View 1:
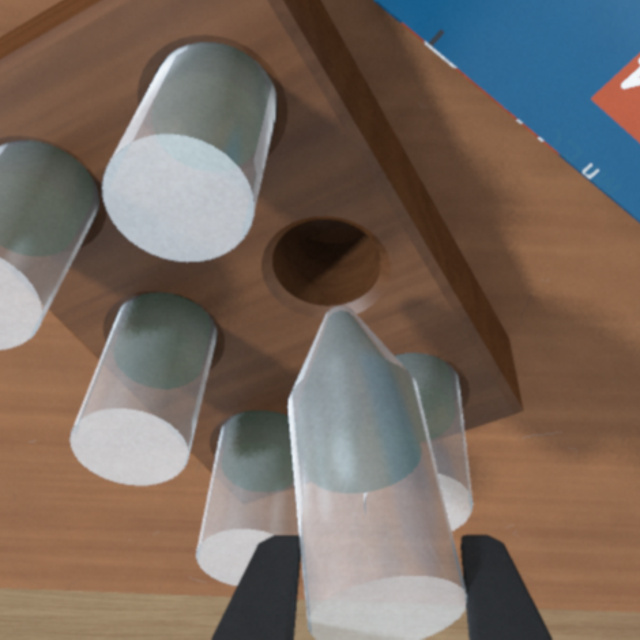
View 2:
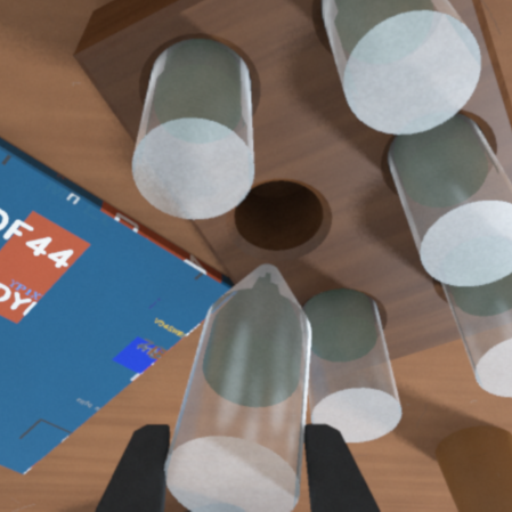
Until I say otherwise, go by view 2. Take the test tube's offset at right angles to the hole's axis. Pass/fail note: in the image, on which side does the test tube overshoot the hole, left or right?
Left

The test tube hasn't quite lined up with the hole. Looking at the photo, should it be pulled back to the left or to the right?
It should be pulled back to the right.

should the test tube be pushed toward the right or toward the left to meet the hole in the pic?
toward the right

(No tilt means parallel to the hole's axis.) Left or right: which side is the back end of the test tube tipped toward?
Left

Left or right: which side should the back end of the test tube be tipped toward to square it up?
Right

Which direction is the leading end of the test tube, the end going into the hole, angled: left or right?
right

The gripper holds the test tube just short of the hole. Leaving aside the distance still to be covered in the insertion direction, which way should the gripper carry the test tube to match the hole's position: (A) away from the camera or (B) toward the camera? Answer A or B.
B

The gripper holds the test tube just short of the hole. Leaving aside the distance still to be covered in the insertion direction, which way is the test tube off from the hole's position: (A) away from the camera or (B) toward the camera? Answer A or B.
A

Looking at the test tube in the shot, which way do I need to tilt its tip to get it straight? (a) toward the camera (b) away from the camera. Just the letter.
a

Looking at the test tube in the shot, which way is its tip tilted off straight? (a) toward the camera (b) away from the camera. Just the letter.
b

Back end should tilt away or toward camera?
away
